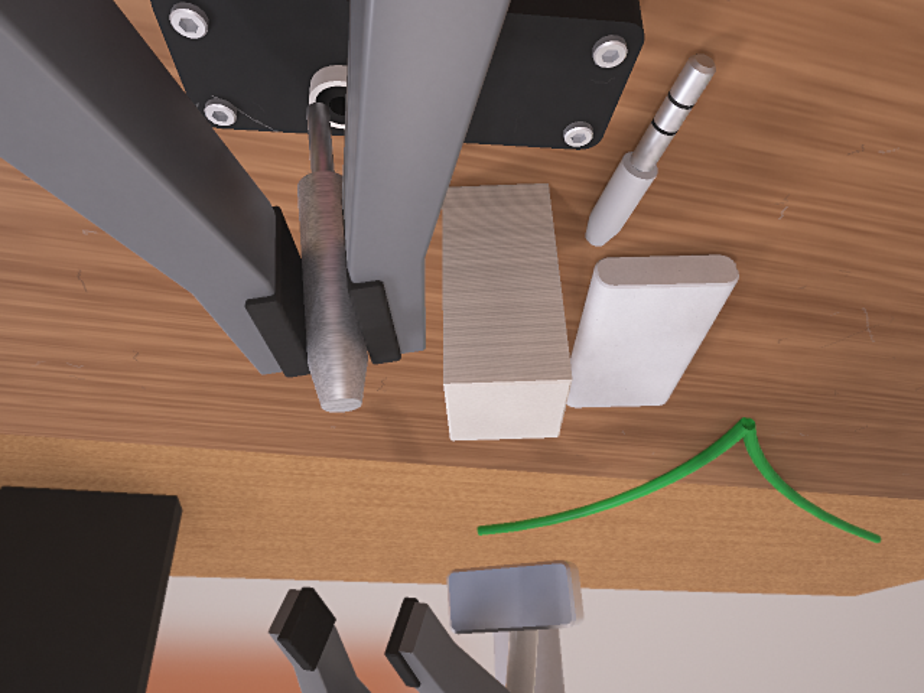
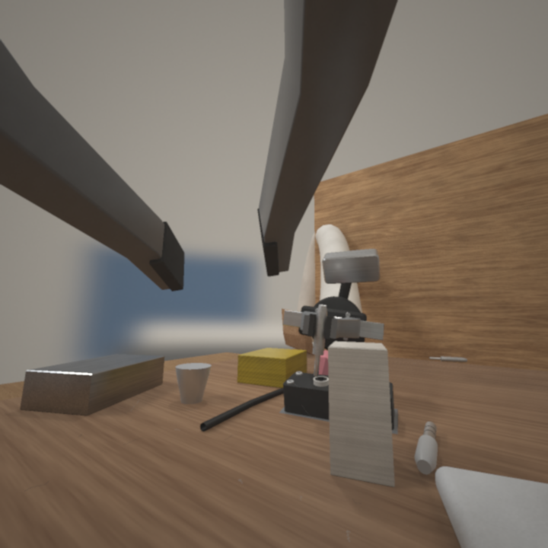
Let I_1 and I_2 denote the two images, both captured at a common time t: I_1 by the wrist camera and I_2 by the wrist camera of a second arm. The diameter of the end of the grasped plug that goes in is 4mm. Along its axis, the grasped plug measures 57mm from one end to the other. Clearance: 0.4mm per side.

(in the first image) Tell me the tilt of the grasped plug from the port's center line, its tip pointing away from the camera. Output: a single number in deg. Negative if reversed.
4
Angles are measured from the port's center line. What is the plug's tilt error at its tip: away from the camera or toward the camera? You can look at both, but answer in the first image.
The tip is off by 4° away from the camera.
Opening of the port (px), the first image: (342, 106)
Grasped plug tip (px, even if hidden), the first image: (317, 108)
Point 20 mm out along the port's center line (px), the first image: (335, 197)
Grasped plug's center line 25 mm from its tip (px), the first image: (326, 222)
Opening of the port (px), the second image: (321, 378)
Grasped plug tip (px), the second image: (315, 376)
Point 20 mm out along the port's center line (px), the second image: (319, 353)
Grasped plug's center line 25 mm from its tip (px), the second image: (318, 345)
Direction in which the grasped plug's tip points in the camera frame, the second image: [-0.10, 1.00, -0.01]
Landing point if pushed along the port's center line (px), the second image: (316, 378)
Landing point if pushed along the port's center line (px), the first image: (318, 101)
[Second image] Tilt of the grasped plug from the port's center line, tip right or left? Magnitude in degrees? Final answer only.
8° left
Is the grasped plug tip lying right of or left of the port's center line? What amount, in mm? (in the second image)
3.9 mm left
